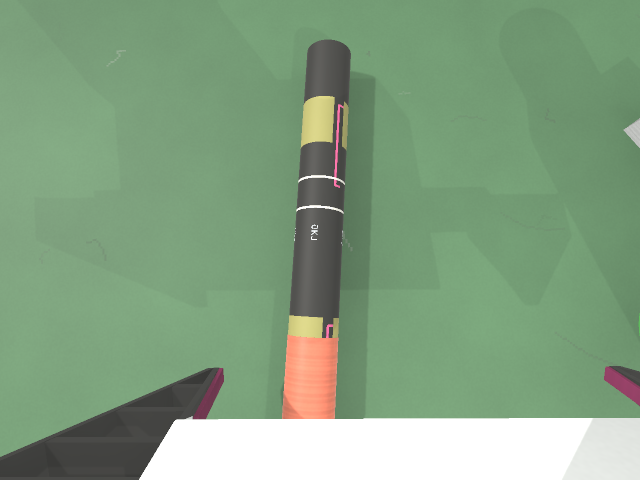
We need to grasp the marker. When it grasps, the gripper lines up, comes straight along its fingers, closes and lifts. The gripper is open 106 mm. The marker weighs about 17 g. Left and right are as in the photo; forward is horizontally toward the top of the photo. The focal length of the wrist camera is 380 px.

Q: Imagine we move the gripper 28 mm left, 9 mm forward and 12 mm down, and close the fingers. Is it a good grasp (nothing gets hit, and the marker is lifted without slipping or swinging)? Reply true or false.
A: true
